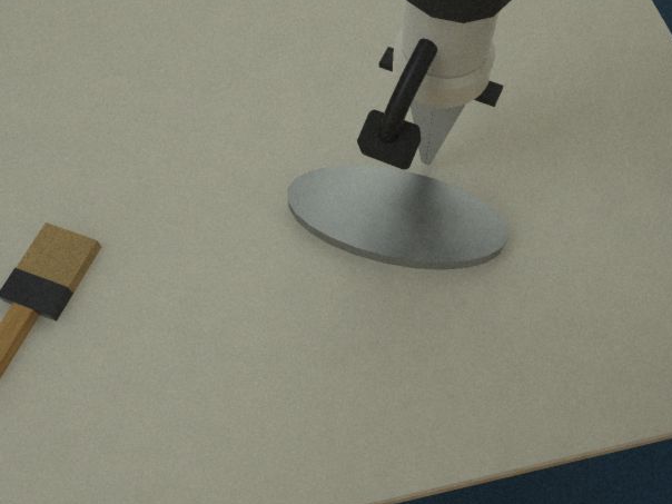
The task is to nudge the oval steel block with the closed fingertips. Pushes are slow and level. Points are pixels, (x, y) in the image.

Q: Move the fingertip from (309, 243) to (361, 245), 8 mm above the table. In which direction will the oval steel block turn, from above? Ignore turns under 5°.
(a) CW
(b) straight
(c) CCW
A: b
